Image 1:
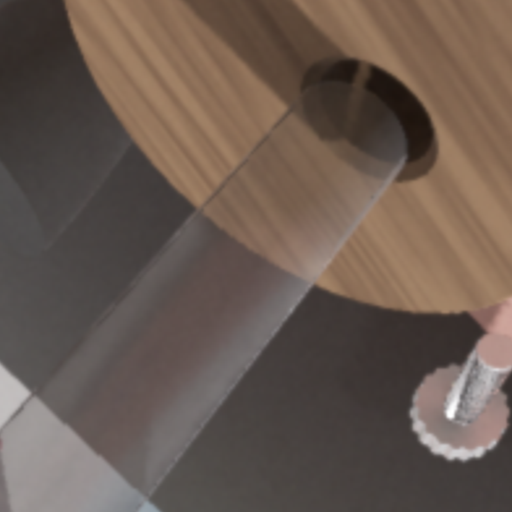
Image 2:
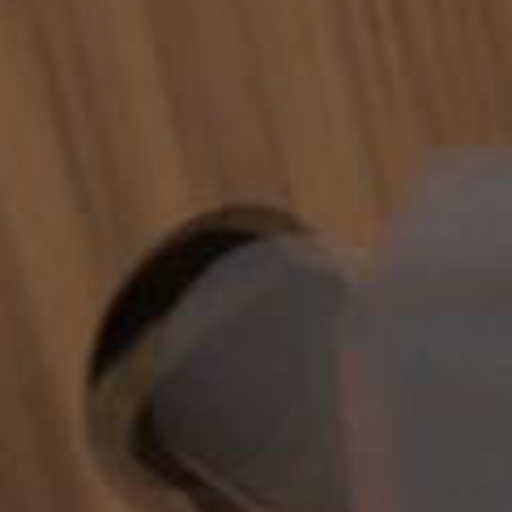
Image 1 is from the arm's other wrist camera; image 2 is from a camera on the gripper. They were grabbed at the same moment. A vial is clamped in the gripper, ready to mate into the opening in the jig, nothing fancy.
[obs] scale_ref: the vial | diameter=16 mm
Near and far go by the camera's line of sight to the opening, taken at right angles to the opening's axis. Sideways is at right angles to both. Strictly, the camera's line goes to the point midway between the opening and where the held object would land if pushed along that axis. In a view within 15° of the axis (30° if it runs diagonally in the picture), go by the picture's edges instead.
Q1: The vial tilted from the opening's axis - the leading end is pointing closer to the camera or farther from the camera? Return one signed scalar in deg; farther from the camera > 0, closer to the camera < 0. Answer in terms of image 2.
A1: 6
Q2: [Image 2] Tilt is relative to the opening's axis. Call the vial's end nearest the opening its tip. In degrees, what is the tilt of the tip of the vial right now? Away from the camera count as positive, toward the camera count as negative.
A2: +6°
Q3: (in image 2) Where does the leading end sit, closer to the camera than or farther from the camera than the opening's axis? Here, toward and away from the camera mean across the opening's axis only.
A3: farther
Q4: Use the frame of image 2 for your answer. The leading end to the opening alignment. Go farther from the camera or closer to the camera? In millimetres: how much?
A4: closer, 1.4 mm
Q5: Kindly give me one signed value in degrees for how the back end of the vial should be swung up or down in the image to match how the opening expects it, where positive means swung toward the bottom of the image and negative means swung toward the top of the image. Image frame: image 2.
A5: -8°
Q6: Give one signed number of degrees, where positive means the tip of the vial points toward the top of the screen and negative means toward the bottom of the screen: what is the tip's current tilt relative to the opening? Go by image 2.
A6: 8
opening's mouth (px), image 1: (367,120)
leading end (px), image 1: (351,130)
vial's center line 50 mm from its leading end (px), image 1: (138,386)
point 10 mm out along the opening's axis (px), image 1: (323,170)
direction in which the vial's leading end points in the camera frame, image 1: [0.58, -0.61, 0.54]
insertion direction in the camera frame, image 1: [0.64, -0.66, 0.39]
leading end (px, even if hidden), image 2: (261,352)
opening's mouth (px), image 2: (223,363)
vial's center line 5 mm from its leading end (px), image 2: (302,377)
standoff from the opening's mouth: 1.4 mm
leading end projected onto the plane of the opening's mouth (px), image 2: (247,348)
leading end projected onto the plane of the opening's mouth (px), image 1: (357,123)
